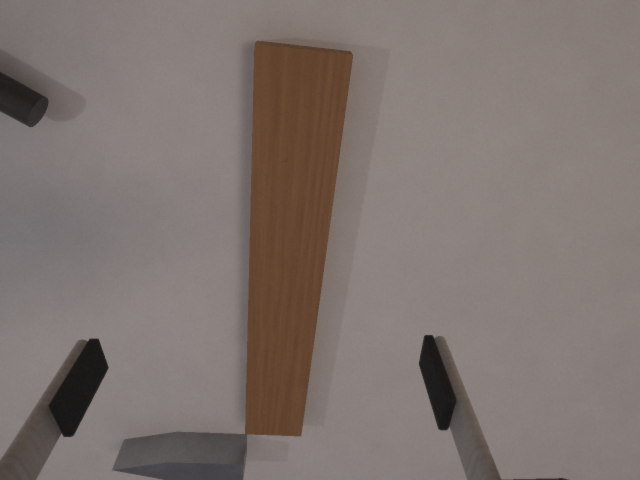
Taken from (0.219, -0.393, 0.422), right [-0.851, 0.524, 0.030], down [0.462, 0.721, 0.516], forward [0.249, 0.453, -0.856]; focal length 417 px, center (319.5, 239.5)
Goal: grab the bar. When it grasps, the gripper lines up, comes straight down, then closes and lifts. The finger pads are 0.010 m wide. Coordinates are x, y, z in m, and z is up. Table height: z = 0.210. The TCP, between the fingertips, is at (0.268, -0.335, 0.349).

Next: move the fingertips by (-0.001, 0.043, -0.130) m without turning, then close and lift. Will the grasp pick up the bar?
No.

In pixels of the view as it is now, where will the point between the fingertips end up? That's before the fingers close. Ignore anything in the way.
(330, 222)
